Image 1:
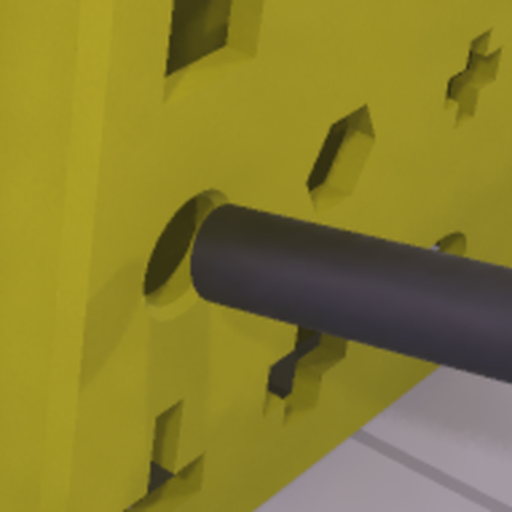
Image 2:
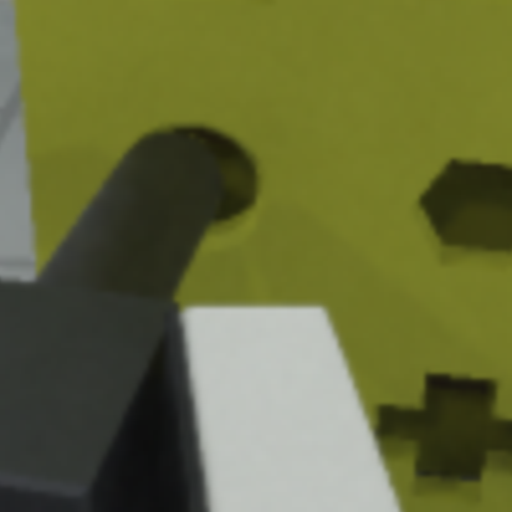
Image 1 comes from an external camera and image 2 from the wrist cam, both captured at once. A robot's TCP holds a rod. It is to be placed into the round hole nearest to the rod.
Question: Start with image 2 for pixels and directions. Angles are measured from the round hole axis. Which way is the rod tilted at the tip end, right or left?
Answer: Right

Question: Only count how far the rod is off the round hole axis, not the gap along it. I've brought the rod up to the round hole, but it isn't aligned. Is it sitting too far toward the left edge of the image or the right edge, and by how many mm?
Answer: The left edge, 3 mm

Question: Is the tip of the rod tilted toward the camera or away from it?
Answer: away

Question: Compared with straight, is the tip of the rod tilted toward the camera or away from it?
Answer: The tip is tilted 13° away from the camera.

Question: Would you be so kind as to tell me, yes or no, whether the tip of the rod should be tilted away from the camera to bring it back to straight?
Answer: No

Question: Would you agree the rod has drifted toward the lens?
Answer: Yes
